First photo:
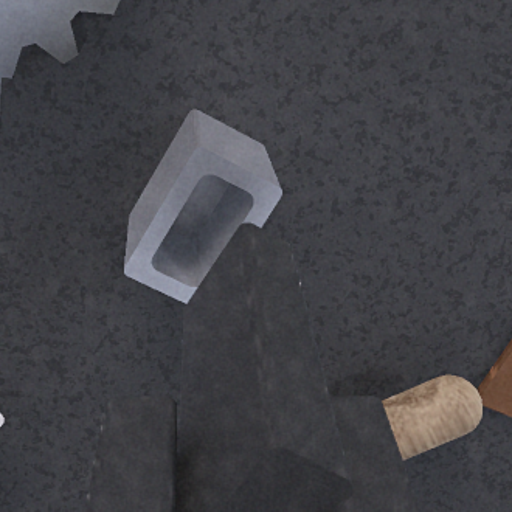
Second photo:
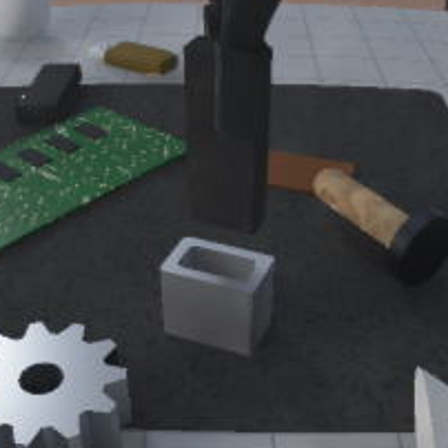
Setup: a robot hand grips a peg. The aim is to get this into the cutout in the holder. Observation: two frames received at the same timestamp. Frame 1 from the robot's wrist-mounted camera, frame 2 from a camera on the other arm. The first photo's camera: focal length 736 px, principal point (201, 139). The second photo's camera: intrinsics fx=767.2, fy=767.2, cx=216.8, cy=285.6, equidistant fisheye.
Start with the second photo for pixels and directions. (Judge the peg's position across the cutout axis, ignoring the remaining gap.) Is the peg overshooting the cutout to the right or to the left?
right

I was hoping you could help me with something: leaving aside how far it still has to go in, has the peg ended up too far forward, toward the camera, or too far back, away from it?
back

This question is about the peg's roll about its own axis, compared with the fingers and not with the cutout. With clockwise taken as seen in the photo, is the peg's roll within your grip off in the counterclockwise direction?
No

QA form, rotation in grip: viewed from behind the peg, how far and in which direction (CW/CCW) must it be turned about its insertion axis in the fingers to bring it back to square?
31° CCW

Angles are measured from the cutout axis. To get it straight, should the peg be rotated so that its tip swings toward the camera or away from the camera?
Toward the camera
